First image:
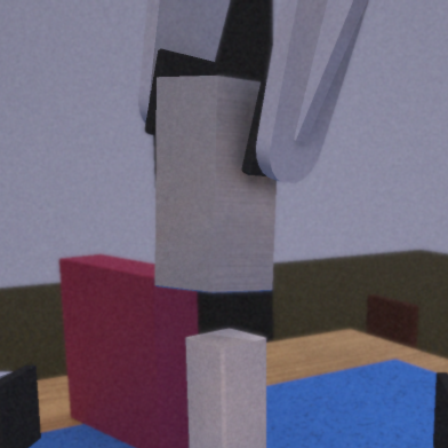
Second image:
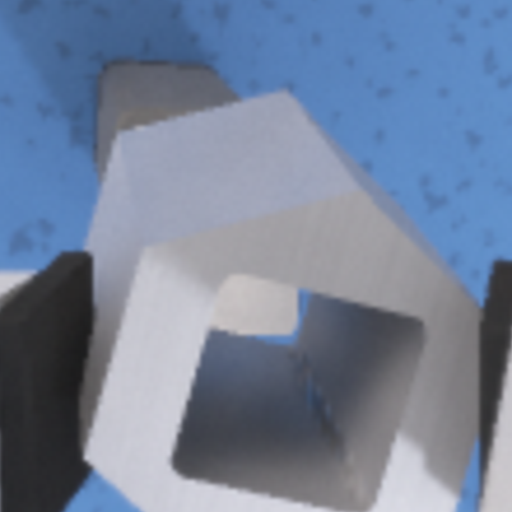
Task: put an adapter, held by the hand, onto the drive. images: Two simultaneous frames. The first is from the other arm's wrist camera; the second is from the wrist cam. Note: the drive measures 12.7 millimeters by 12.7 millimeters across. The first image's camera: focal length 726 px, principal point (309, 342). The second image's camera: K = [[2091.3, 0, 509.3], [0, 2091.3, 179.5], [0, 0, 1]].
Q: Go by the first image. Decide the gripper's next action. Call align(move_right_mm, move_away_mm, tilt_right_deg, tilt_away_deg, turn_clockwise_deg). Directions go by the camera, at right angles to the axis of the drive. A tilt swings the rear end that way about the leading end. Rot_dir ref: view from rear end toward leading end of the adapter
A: align(2.0, 1.8, -3, -3, -12)
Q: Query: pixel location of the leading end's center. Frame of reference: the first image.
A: (215, 284)
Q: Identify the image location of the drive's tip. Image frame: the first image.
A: (226, 337)
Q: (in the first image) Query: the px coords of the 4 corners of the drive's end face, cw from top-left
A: (183, 337), (229, 328), (267, 338), (222, 348)
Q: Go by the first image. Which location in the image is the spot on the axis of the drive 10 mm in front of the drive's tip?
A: (225, 291)
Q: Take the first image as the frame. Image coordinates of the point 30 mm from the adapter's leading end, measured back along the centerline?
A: (219, 134)
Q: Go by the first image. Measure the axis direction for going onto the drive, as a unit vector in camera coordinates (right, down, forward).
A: [-0.01, 0.97, 0.25]
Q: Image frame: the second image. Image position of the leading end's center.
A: (238, 250)
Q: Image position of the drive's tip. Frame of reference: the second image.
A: (226, 260)
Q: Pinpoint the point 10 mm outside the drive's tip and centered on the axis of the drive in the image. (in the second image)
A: (236, 280)
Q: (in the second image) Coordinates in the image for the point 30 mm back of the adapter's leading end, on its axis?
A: (282, 355)
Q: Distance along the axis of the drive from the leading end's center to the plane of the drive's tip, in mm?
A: 11.8 mm
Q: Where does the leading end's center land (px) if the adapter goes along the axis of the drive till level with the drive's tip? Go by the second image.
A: (225, 228)
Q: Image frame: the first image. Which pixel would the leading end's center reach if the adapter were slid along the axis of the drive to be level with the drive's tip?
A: (216, 340)
